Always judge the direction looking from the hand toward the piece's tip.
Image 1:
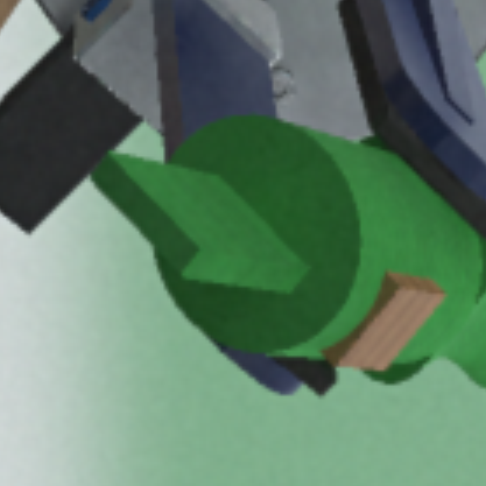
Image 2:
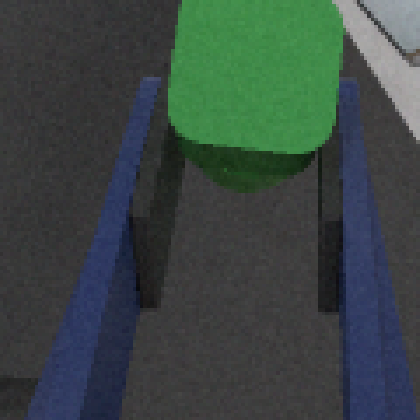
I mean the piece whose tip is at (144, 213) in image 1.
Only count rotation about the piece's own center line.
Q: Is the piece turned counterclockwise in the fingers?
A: no
